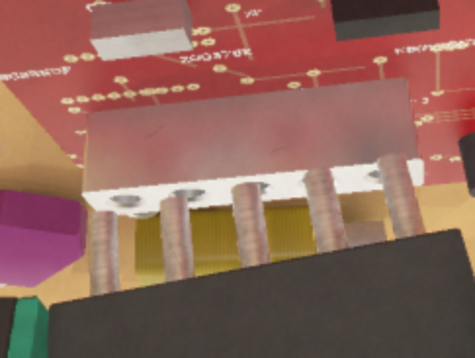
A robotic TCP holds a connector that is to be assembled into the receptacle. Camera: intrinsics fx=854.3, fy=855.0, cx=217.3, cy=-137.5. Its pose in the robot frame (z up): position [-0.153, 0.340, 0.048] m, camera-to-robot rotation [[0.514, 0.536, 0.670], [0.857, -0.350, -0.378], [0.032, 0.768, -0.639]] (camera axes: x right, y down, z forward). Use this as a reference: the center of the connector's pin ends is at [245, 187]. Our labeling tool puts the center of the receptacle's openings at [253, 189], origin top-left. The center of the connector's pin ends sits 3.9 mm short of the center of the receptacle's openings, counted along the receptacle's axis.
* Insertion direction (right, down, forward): [-0.03, -0.77, 0.64]
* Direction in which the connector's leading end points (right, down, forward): [-0.12, -0.75, 0.65]
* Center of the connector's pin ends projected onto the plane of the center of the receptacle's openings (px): [243, 152]

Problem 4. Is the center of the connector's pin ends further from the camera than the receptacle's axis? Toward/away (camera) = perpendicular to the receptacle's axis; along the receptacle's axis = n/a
No

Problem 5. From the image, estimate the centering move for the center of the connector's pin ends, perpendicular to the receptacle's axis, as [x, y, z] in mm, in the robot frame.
[11.0, -4.9, 0.0]

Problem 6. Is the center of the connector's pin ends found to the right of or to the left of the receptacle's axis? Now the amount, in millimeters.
Left, 0.9 mm

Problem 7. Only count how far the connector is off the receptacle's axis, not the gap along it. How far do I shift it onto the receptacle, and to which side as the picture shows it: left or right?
0.9 mm to the right

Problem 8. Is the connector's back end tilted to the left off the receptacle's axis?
No

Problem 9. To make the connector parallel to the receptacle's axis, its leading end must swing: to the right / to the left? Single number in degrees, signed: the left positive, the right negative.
-5

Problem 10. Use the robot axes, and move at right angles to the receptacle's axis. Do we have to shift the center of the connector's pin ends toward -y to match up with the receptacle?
Yes

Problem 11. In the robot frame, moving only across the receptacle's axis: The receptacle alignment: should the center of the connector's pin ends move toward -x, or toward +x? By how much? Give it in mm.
+x, 11.0 mm

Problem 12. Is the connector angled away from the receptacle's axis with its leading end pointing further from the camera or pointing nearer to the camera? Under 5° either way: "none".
none
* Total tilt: 5°
